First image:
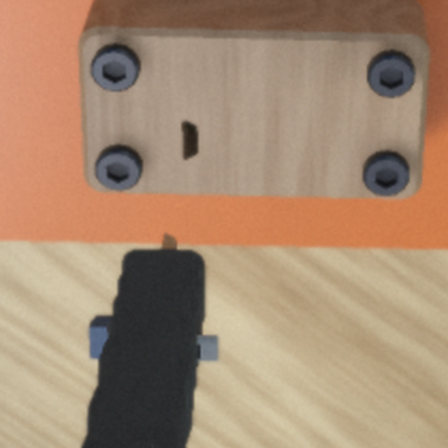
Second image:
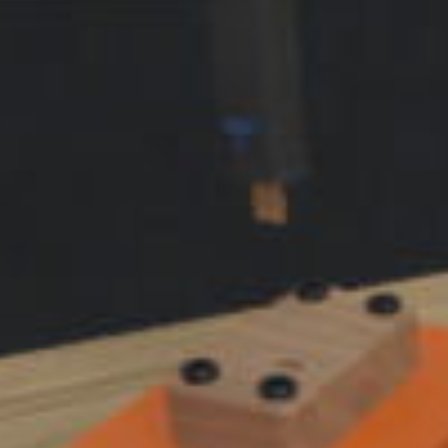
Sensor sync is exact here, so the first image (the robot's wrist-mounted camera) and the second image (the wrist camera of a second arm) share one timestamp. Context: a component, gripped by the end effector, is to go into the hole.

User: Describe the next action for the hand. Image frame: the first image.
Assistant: It's lined up and straight, so slide it straight in.
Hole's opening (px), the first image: [189, 140]
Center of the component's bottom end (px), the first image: [170, 251]
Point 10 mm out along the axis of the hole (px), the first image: [183, 177]
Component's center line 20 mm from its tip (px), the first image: [153, 353]
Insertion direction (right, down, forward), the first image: [-0.01, -0.38, 0.92]
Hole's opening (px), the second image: [288, 364]
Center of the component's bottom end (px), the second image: [272, 219]
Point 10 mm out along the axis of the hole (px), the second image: [282, 314]
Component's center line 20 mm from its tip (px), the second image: [259, 102]
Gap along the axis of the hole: 27.7 mm
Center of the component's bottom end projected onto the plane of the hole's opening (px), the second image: [288, 364]
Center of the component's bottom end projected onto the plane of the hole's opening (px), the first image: [189, 140]
